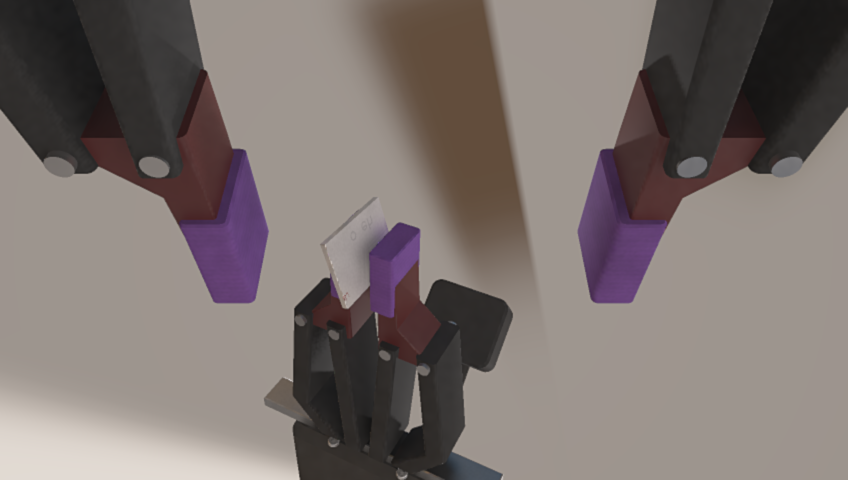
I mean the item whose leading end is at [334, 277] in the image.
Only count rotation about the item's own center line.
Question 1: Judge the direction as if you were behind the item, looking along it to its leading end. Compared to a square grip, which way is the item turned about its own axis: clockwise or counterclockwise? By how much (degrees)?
Clockwise, 18°
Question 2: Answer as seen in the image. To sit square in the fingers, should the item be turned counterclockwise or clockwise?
Clockwise
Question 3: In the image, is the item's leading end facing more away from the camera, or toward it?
Toward
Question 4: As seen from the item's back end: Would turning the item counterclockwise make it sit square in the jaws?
Yes
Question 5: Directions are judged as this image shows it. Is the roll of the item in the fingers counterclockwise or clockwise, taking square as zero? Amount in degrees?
Counterclockwise, 18°
